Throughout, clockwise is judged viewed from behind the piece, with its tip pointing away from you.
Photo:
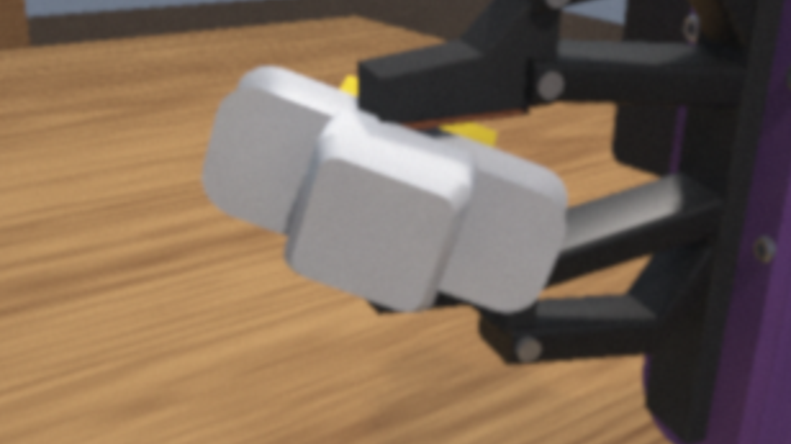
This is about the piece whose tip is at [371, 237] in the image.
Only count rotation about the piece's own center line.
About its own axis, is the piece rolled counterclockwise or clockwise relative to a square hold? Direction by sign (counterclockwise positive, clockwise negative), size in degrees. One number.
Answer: 17
